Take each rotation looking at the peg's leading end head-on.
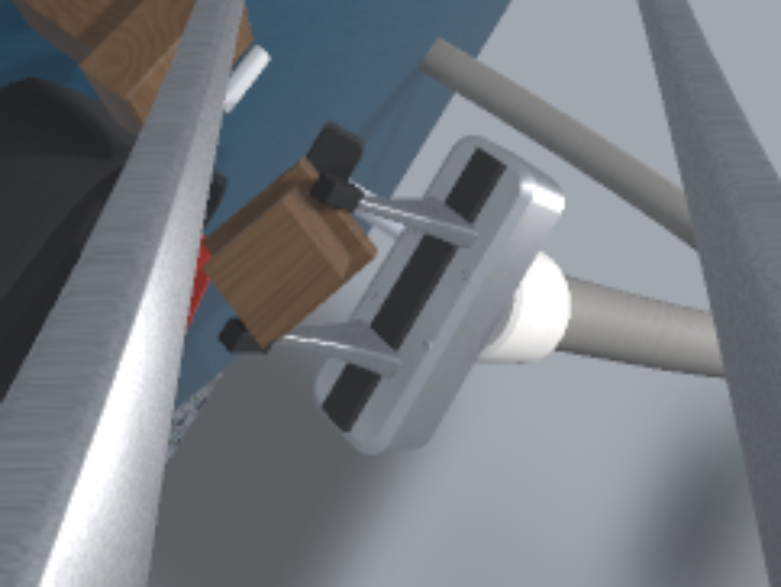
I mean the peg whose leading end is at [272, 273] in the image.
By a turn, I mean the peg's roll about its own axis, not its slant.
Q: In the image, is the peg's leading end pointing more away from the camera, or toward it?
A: toward
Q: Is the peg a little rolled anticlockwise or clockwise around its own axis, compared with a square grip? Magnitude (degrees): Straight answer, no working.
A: 19 deg clockwise
